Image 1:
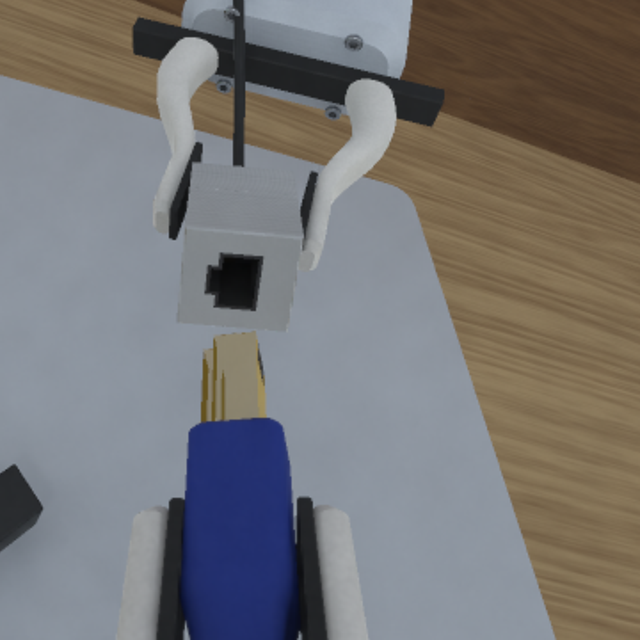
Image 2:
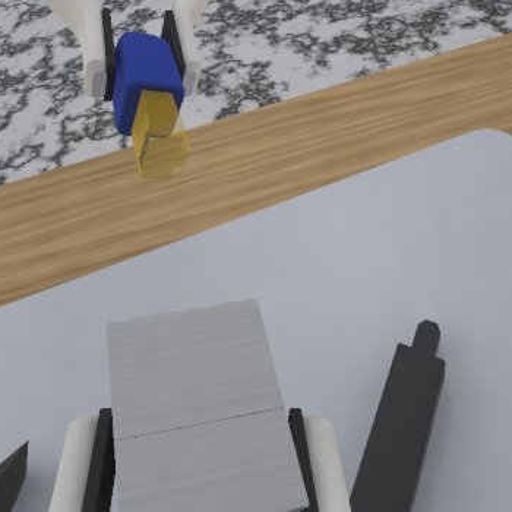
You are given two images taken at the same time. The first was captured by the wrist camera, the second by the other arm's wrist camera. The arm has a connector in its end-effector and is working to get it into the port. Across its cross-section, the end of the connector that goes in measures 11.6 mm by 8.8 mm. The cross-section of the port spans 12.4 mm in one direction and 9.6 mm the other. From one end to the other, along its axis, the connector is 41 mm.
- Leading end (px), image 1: [239, 354]
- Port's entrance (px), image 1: [238, 282]
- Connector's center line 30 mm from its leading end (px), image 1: [241, 564]
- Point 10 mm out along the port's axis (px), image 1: [238, 315]
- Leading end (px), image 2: [161, 158]
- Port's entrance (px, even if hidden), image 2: [179, 337]
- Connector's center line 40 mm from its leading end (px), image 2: [136, 52]
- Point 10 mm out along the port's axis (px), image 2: [171, 281]
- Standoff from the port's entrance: 30.9 mm
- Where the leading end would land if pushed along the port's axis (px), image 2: [187, 313]
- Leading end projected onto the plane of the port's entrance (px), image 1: [239, 242]

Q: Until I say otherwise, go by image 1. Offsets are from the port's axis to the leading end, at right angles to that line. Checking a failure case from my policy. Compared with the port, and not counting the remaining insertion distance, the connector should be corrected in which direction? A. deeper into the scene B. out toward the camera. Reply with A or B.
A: A

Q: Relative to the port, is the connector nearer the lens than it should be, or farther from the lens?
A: Nearer

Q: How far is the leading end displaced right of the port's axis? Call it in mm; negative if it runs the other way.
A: 0.2

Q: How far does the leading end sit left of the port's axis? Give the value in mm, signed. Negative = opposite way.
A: -0.2

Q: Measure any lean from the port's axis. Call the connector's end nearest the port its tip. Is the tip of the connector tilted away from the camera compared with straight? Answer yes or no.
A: no

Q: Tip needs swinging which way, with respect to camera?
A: Away from the camera.

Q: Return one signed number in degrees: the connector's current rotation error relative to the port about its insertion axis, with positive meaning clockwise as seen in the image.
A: -14

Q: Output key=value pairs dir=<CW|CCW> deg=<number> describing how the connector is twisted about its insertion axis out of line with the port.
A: dir=CCW deg=14
